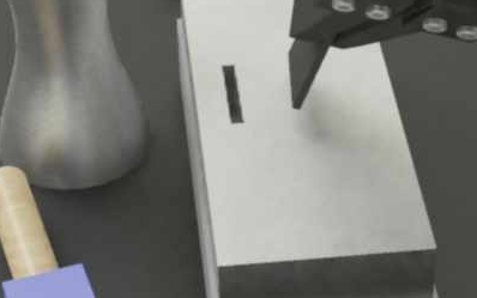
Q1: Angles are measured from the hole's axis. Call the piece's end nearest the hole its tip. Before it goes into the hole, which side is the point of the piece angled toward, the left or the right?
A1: It's angled toward the left.

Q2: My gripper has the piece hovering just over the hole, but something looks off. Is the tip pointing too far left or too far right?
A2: Too far left.

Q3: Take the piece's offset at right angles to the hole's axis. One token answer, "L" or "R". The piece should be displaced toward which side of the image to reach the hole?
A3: L

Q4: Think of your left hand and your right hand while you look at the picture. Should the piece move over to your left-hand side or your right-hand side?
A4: It should move over to the left-hand side.

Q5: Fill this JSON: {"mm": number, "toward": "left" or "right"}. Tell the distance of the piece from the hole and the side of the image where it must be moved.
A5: {"mm": 16, "toward": "left"}

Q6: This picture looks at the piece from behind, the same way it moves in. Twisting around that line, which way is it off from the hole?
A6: Clockwise.

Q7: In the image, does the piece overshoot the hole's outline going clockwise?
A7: Yes.

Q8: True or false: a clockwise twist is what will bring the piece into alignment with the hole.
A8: False

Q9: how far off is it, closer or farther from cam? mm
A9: closer, 2 mm

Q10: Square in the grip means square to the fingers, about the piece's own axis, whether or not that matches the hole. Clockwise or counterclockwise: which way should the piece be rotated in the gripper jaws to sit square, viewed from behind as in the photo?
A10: Counterclockwise

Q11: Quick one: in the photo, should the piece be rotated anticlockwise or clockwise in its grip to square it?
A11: It should be rotated anticlockwise in its grip.
